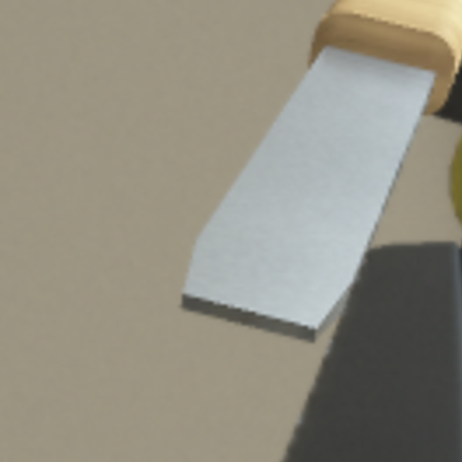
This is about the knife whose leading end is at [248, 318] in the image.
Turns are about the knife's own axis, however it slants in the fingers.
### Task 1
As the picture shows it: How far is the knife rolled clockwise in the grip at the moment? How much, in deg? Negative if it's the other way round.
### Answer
-12
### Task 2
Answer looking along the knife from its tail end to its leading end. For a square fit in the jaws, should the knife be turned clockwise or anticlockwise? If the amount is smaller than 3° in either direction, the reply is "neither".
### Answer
Anticlockwise
